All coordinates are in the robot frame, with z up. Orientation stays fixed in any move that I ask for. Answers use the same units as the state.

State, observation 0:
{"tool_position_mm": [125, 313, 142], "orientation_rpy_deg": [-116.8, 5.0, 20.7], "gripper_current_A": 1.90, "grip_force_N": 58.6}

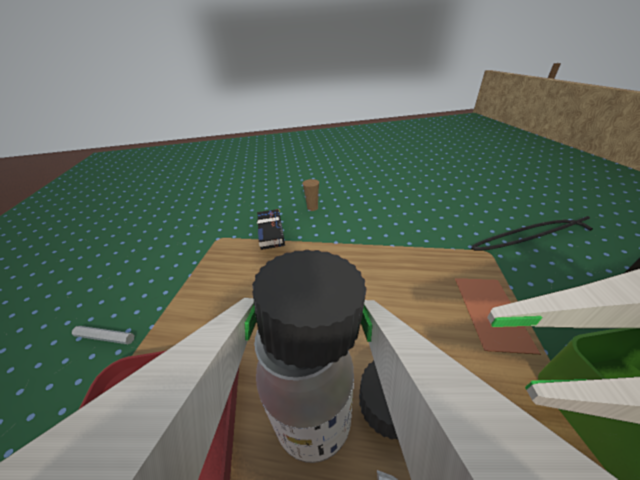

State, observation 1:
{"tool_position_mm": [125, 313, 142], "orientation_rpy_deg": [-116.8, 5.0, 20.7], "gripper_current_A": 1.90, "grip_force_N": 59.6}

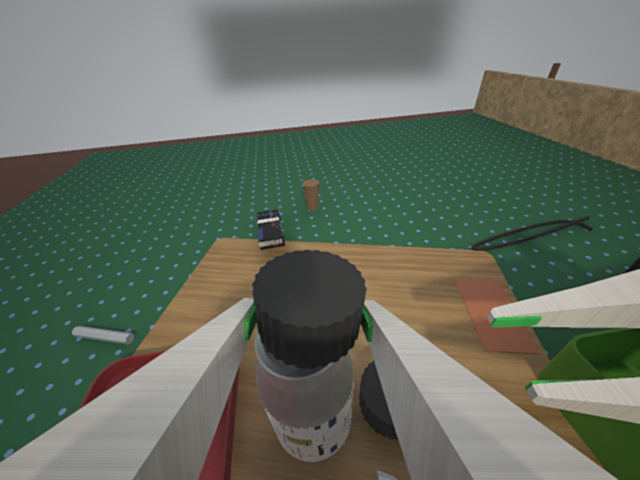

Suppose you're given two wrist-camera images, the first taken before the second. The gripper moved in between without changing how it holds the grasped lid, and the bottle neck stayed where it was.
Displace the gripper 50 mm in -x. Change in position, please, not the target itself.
[-50, 0, 0]
